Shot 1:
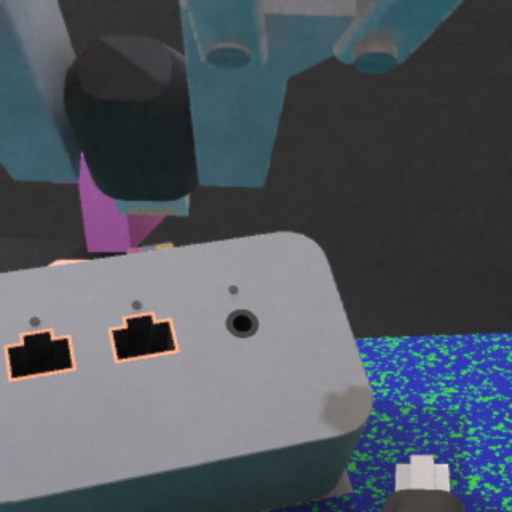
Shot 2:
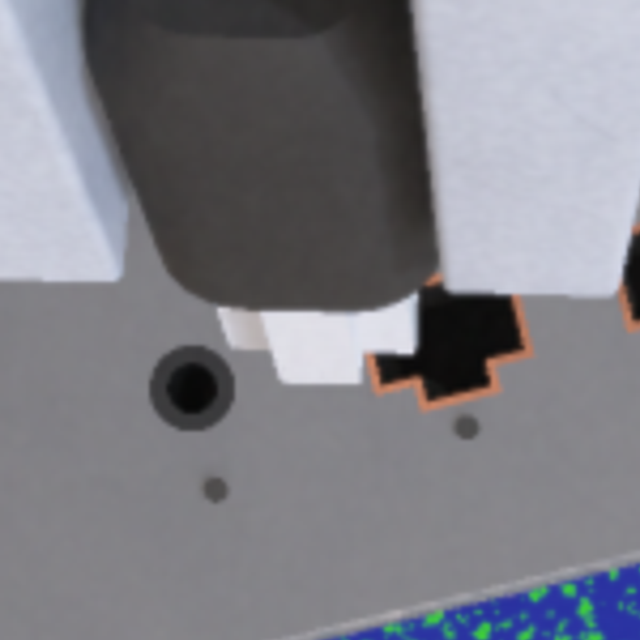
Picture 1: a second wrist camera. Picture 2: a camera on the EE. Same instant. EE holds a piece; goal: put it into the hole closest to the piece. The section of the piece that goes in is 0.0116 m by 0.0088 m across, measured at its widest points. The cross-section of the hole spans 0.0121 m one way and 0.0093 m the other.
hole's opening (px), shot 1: (143, 340)
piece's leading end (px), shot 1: (154, 197)
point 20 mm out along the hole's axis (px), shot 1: (144, 289)
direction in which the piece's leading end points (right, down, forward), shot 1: [-0.04, 0.29, 0.96]
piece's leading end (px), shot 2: (325, 303)
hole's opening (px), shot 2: (442, 326)
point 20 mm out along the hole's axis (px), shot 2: (406, 303)
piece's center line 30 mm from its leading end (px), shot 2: (278, 95)
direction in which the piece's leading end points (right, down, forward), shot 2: [-0.04, 0.29, 0.96]
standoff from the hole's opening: 46.0 mm
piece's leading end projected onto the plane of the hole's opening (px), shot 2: (425, 355)
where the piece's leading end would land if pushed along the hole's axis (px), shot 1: (151, 330)
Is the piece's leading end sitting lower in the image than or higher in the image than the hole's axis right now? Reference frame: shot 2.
lower
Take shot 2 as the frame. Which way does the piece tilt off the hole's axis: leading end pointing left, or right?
left
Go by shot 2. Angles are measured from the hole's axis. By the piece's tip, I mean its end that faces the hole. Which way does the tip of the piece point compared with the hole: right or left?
Left
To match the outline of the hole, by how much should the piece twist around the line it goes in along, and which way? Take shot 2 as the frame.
Anticlockwise, 15°.
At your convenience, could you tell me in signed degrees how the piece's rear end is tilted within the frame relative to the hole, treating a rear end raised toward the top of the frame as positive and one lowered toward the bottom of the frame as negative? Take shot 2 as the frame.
+16°
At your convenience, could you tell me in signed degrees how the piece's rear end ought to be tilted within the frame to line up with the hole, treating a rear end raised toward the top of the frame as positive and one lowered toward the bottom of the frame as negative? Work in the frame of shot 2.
-16°
